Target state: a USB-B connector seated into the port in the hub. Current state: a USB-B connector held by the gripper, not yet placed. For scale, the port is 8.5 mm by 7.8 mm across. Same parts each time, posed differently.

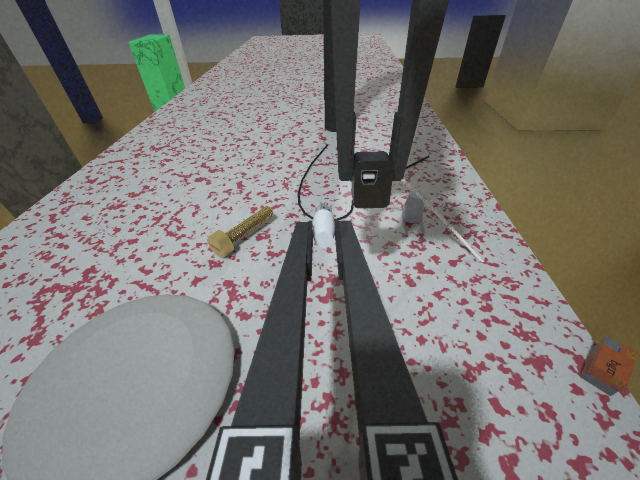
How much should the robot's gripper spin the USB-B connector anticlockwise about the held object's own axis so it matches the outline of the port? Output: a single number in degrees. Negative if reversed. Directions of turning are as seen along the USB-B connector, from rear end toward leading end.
31.0
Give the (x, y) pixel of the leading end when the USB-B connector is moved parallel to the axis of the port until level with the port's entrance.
[323, 208]
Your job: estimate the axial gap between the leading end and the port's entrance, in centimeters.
0.19 cm

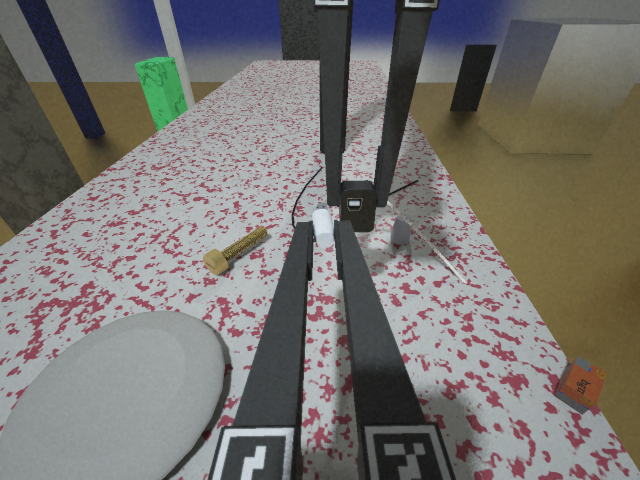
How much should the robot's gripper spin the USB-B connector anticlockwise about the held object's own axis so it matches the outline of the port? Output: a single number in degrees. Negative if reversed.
-1.1
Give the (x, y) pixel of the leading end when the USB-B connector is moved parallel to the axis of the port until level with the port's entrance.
[319, 203]
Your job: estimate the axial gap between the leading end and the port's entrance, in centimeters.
0.62 cm

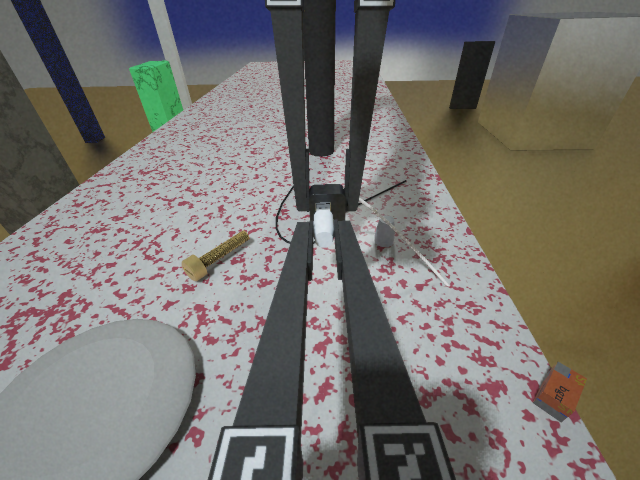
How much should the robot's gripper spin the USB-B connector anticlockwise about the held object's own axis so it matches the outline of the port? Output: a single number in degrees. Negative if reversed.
0.0
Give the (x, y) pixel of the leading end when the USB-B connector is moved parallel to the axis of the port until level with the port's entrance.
[323, 209]
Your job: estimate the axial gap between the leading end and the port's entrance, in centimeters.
0.05 cm

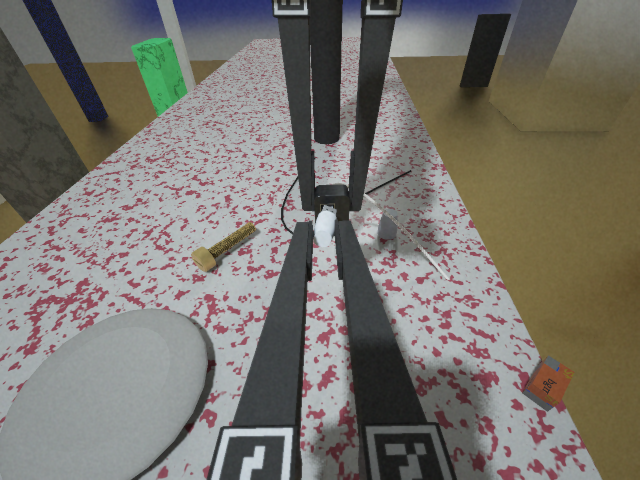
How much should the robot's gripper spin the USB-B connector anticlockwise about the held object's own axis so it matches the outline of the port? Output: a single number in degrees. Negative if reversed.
22.2
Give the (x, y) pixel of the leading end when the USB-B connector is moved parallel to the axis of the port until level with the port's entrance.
[328, 206]
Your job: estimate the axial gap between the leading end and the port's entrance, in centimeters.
0.69 cm

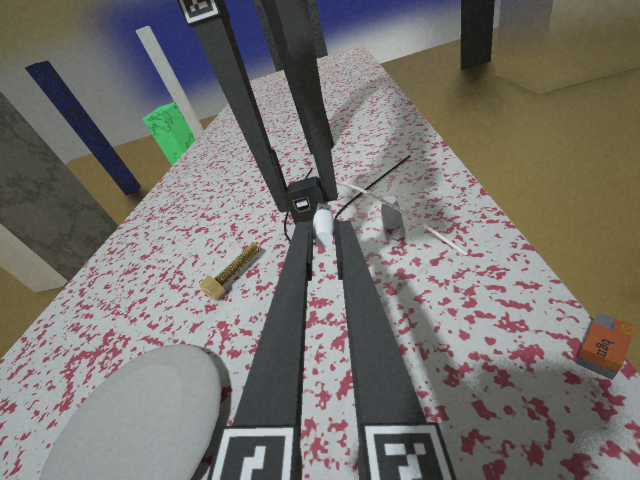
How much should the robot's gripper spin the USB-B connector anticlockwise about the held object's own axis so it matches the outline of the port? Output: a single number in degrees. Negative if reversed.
31.5
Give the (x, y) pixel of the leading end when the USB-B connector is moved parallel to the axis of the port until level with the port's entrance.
[323, 209]
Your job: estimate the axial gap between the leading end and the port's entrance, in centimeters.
0.02 cm

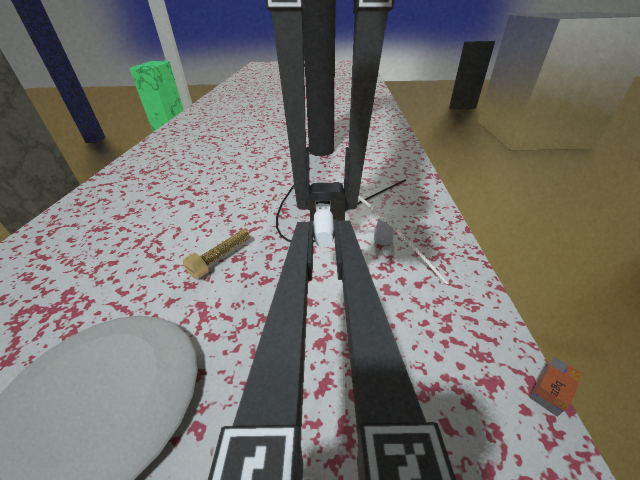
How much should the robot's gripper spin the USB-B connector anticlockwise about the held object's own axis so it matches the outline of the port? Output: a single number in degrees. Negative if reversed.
0.0
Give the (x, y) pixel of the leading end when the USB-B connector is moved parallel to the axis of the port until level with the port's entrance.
[323, 206]
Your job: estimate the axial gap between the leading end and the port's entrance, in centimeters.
0.39 cm

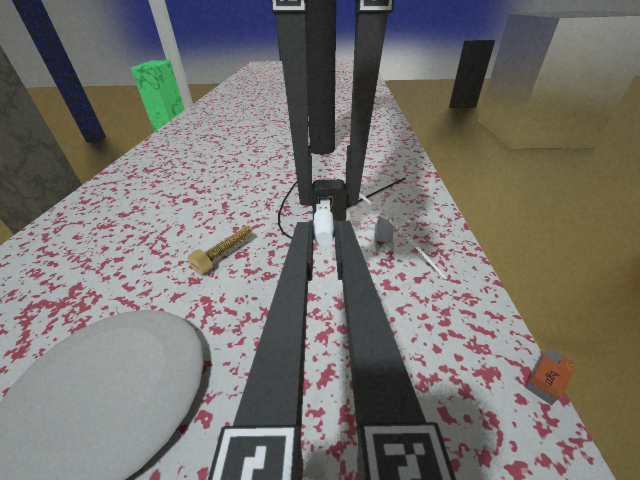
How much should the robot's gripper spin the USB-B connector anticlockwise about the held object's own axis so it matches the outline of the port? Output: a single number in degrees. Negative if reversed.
0.1
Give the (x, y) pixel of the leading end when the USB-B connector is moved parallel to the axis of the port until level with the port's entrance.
[323, 201]
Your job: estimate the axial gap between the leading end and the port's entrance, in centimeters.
1.08 cm

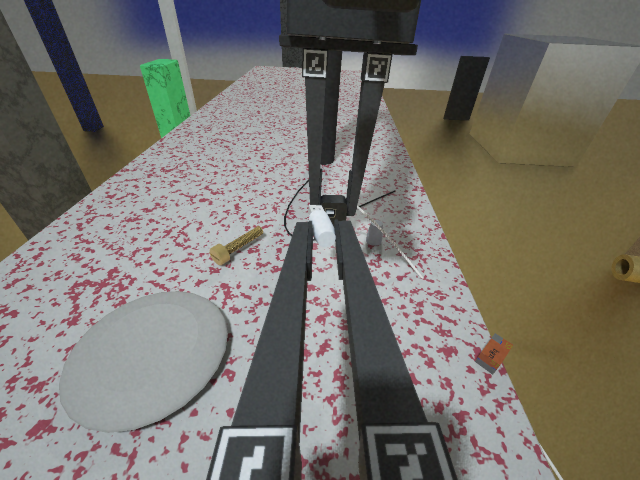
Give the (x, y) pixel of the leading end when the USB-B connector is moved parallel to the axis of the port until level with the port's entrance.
[315, 177]
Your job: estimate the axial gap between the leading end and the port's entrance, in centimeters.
6.02 cm
